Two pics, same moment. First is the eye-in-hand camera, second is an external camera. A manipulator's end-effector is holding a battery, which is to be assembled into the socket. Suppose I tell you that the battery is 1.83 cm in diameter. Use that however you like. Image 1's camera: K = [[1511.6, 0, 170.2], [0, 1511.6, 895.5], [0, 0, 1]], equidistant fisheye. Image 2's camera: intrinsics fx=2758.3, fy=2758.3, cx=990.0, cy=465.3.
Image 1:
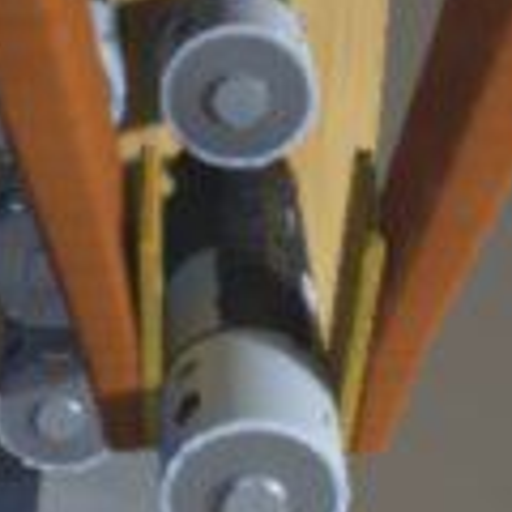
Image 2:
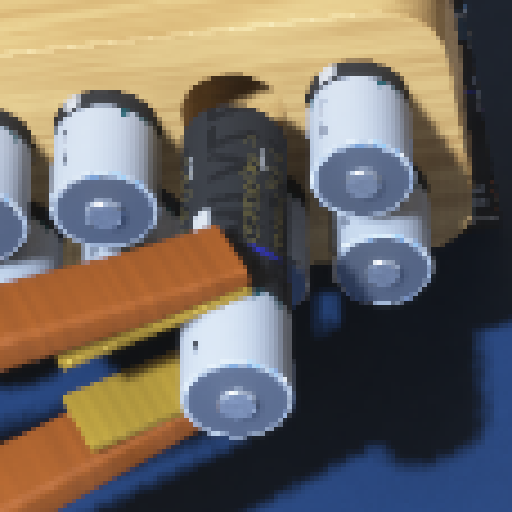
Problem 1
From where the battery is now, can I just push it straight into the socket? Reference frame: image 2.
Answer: Yes. It's lined up and straight, so guide it straight in.
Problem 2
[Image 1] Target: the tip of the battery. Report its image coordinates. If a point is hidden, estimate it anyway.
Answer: (232, 218)
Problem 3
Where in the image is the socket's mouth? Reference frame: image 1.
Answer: (228, 193)
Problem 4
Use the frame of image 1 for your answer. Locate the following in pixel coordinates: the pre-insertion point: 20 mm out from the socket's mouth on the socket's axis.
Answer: (234, 257)
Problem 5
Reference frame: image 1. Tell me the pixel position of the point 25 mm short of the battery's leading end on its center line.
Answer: (239, 306)
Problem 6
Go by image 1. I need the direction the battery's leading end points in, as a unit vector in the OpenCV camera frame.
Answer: [0.00, -0.77, 0.63]
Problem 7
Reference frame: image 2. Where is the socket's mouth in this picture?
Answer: (233, 114)
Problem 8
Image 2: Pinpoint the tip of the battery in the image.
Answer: (234, 142)
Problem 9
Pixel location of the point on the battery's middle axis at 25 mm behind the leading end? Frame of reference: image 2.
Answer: (235, 236)
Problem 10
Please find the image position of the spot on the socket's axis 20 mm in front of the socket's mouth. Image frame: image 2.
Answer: (234, 187)
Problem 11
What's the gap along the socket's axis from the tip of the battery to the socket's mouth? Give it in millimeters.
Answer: 8.0 mm
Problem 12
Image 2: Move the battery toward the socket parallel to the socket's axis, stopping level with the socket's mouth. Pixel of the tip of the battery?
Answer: (234, 113)
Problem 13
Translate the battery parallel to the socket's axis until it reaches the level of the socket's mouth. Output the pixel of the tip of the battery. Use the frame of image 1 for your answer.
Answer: (230, 194)
